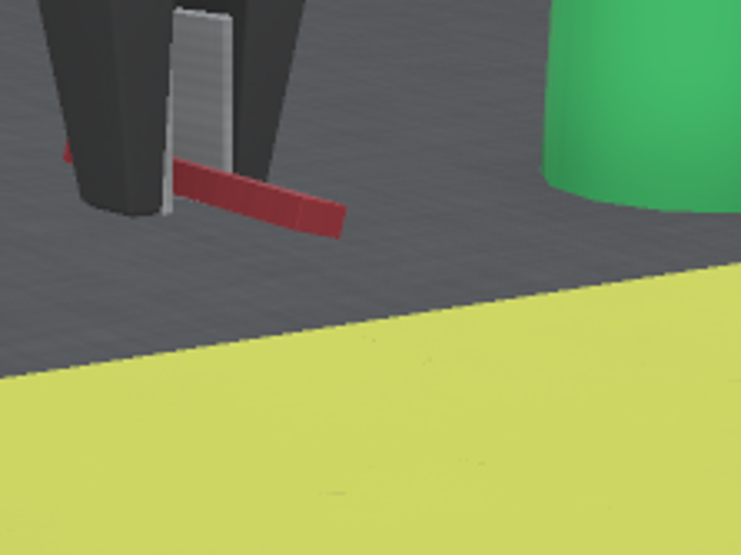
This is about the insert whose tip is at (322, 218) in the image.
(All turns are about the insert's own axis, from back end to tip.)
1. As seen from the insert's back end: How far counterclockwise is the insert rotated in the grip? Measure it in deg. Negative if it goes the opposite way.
+14.5
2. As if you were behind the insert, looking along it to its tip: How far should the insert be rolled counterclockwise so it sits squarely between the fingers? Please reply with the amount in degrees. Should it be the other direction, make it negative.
-14.5
